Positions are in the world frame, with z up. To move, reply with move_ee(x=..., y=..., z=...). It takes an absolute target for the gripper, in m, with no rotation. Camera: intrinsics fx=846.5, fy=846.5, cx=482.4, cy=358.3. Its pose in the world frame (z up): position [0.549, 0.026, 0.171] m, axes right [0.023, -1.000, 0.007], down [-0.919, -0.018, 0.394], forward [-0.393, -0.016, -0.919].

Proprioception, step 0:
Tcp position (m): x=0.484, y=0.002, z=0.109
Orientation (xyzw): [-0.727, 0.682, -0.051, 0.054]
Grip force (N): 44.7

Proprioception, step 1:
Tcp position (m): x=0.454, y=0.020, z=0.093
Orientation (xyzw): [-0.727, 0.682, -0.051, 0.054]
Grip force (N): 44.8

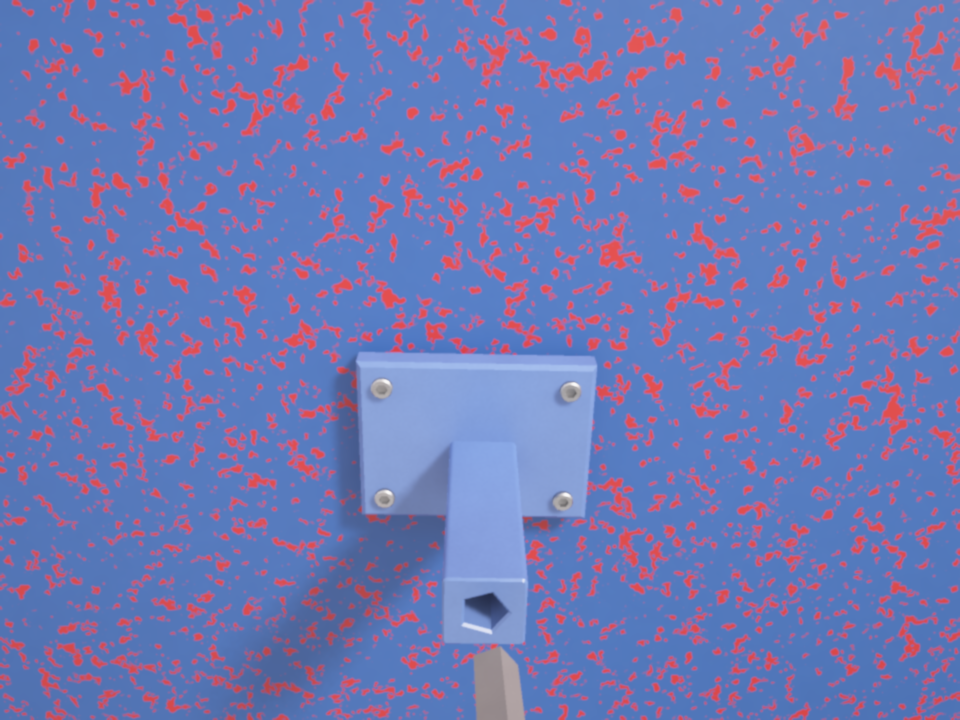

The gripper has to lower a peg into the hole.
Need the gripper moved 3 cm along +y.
move_ee(x=0.454, y=0.050, z=0.093)
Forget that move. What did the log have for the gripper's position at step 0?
x=0.484, y=0.002, z=0.109
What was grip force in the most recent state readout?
44.8 N
